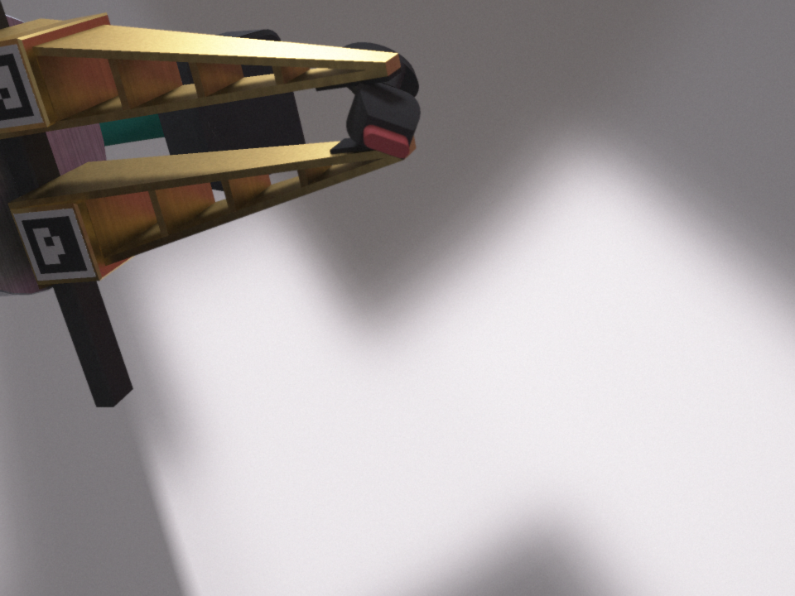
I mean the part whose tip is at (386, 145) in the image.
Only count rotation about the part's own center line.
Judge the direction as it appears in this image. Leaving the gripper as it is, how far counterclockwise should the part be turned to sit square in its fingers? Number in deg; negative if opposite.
31

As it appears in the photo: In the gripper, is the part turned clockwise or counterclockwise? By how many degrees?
31 deg clockwise

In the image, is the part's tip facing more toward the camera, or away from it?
Toward
